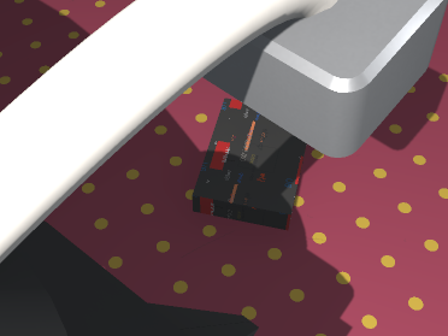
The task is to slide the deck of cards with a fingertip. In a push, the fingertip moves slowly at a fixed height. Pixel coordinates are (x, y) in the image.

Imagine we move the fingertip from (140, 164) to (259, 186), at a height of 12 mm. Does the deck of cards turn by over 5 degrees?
Yes

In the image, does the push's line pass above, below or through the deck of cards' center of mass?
Below it

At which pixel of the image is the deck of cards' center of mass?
(254, 160)
